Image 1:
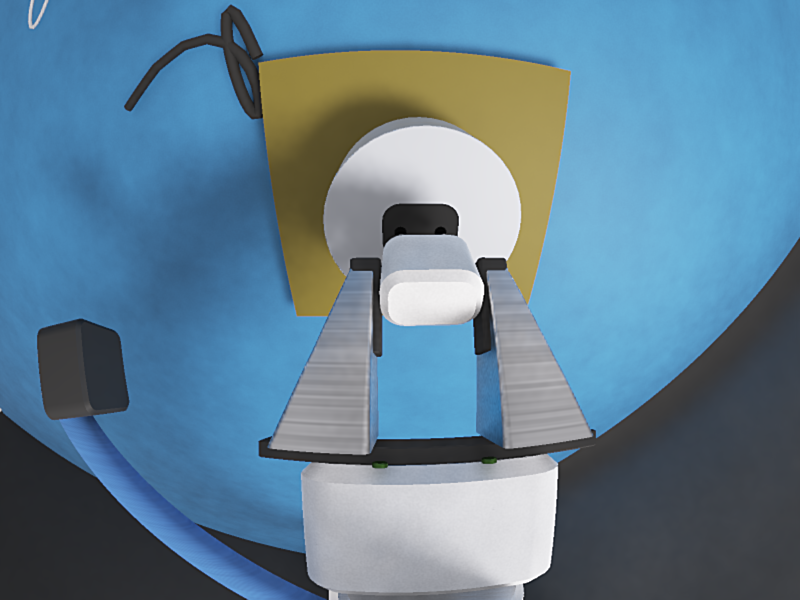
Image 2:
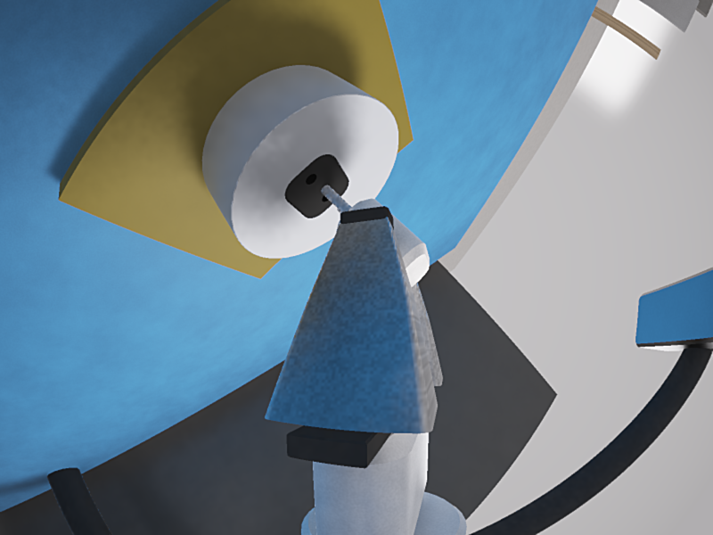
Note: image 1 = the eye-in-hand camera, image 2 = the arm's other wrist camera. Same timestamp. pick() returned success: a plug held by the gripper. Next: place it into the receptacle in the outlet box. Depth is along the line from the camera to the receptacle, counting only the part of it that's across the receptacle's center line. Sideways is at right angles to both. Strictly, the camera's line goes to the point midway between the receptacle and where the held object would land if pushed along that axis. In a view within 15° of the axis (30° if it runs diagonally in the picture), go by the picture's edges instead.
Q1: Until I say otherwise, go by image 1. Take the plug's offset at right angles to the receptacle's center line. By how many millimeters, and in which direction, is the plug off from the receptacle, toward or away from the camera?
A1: 1.3 mm toward the camera

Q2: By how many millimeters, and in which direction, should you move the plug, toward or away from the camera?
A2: 1.3 mm away from the camera

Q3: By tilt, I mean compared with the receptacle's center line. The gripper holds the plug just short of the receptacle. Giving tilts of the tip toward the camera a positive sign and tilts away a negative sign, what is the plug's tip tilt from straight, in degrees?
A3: -2°
